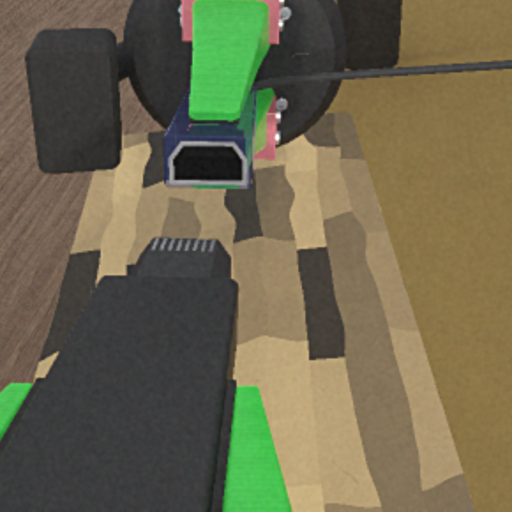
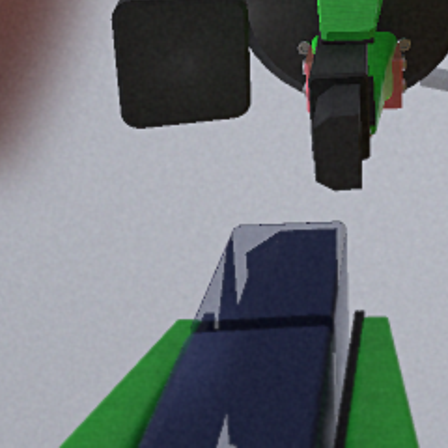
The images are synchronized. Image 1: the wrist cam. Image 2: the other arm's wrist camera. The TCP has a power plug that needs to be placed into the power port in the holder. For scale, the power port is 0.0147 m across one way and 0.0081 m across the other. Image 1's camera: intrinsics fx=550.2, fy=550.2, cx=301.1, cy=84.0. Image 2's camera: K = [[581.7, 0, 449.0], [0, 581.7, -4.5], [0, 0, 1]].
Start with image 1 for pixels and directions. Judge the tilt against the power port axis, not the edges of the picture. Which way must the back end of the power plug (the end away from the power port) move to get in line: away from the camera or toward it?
Away from the camera

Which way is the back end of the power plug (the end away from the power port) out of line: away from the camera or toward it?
Toward it

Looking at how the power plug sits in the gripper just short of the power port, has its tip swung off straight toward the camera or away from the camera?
Its tip has swung 2.6° away from the camera.

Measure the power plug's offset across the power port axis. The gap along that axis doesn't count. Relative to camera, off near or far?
Far

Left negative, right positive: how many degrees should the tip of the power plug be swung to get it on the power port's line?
-1.8°

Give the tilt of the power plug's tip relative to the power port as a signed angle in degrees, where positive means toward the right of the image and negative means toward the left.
+1.8°
